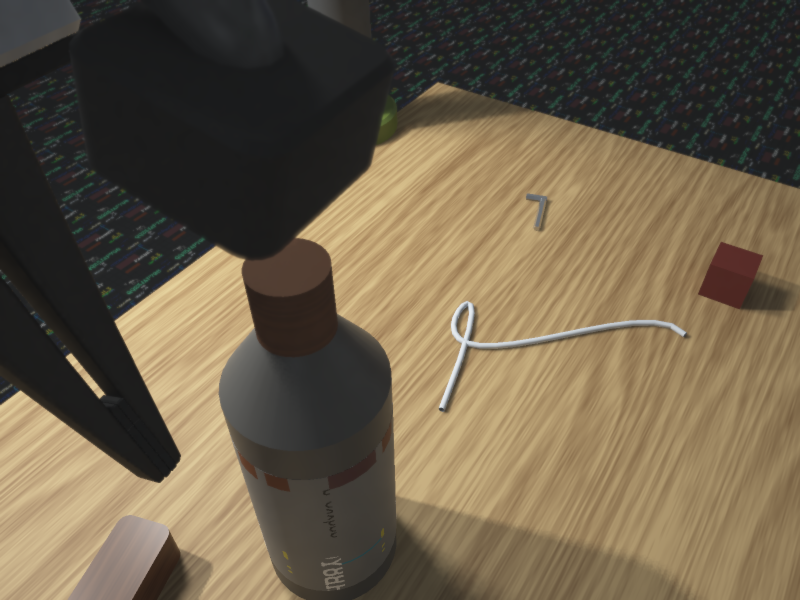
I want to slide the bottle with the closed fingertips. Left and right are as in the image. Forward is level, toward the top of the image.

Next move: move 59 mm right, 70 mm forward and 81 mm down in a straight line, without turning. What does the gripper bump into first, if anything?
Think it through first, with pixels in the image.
Path of the gripper's tip: (162, 469) to (366, 431)
Height above the table: 133 mm to 53 mm
After 28 mm, a finger hits the bottle at (229, 420).
Answer: The bottle
